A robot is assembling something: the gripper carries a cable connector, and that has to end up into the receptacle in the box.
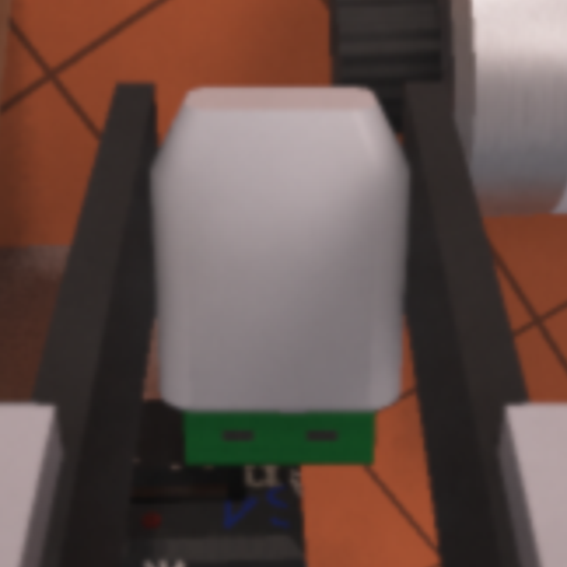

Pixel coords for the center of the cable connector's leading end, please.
(280, 452)
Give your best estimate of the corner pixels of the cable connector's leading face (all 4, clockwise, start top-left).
(189, 437), (370, 437), (374, 466), (185, 465)
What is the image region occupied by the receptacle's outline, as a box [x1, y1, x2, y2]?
[61, 465, 246, 504]
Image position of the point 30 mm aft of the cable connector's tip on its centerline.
(280, 162)
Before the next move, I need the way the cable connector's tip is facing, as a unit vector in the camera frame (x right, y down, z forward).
[0.00, 0.94, 0.33]
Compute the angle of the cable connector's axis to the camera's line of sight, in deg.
57°
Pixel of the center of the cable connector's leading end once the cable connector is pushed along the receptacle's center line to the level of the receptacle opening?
(281, 490)
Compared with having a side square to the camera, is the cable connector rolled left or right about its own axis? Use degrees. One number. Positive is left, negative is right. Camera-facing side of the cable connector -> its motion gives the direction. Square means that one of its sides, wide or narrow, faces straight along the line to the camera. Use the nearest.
0
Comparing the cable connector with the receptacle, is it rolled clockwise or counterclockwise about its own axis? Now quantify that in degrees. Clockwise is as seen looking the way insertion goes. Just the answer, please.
clockwise, 2°
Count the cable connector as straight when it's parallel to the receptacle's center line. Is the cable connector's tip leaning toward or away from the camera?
It's leaning toward the camera.
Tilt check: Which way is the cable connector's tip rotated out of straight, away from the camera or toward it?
The tip is rotated 6° toward the camera.
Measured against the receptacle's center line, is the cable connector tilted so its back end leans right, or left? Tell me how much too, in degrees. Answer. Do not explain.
right, 2°
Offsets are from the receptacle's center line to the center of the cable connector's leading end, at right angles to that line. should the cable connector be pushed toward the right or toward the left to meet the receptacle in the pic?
toward the left
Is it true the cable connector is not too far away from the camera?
Yes
